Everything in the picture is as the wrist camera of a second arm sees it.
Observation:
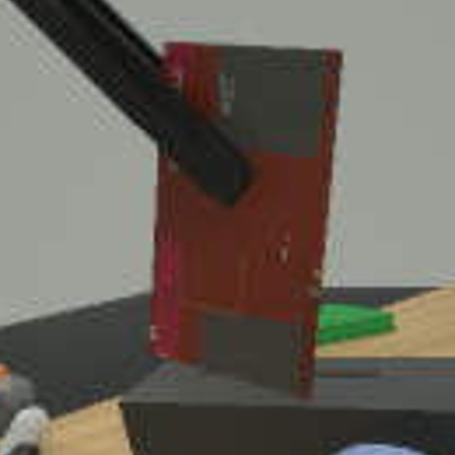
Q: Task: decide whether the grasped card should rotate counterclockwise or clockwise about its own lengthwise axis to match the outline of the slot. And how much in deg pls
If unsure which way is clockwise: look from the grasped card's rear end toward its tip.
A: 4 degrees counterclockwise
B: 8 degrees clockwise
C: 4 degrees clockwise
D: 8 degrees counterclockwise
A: D

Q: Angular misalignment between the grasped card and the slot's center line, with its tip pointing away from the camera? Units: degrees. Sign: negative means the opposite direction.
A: -4

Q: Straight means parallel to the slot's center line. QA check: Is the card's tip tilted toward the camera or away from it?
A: The tip is tilted 4° toward the camera.

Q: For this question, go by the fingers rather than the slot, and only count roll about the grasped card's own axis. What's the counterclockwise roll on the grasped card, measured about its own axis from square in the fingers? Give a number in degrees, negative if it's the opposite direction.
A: -8

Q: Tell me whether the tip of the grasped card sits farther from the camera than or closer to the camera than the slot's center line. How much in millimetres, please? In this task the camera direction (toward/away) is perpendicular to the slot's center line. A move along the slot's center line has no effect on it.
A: Hard to tell from this view: somewhere between 9 mm closer and 2 mm farther. I'd look again from closer, or from another side.

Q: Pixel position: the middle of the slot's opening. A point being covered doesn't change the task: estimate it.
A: (284, 373)

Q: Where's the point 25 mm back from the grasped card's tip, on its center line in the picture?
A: (231, 285)

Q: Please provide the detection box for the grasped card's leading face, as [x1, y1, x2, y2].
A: [152, 354, 306, 398]

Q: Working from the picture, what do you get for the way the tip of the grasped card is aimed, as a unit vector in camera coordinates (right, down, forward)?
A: [-0.06, 0.96, 0.26]

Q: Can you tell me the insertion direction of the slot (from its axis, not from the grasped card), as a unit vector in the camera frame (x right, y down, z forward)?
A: [0.22, 0.92, 0.34]

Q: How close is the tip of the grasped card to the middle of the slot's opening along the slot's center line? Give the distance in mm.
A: 5 mm

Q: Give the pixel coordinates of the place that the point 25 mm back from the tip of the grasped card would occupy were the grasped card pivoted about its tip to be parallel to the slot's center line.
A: (205, 289)

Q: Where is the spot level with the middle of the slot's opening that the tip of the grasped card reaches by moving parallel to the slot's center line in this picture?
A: (229, 391)

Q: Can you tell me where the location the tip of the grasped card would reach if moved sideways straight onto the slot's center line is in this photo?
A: (281, 357)

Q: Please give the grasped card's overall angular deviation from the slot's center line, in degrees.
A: 17
